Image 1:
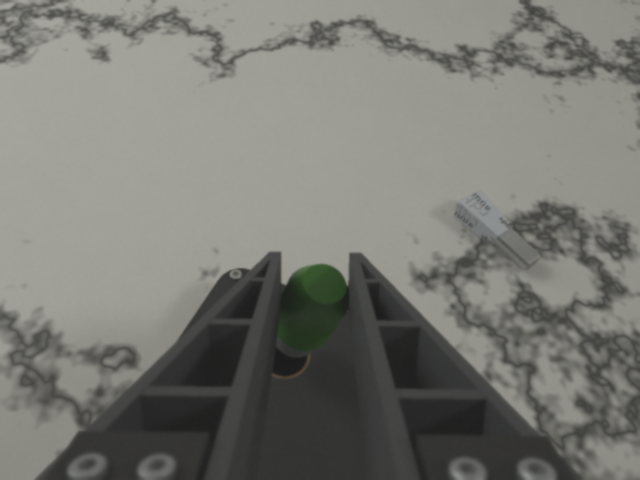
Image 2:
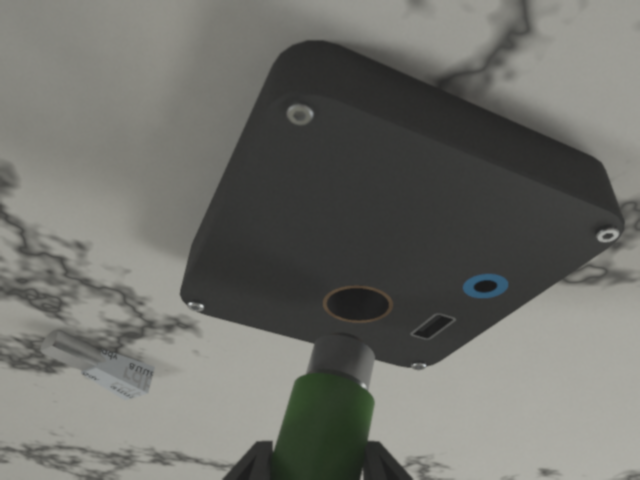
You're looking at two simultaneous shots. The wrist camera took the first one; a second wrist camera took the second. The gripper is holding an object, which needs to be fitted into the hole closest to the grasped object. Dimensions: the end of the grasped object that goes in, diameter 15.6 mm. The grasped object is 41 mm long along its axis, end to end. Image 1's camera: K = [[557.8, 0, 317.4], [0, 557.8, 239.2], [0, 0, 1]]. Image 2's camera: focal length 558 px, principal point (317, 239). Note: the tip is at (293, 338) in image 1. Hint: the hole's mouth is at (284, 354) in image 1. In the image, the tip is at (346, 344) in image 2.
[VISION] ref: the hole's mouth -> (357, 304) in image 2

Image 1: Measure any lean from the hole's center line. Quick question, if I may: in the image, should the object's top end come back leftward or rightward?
It should come back 10.5° leftward.
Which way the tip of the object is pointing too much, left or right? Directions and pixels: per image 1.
It points too much to the left.
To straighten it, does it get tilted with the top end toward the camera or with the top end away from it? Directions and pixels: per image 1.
Top away
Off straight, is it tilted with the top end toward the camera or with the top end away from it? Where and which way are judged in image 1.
Top toward
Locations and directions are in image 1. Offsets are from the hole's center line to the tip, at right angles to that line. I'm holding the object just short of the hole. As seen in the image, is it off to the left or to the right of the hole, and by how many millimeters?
To the right, 2.7 mm
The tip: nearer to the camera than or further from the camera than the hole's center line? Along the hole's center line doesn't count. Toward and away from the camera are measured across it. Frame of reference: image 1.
Further
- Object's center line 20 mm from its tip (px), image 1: (307, 314)
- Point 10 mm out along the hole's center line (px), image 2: (357, 338)
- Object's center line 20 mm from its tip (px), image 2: (327, 418)
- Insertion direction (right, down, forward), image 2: [0.06, -0.79, 0.62]
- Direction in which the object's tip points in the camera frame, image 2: [0.24, -0.73, 0.64]
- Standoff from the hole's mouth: 11.2 mm
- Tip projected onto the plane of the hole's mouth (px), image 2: (347, 306)
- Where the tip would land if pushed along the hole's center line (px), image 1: (292, 351)
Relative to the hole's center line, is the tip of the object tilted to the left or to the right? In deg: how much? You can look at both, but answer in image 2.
10.3° right
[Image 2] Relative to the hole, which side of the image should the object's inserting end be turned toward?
Left
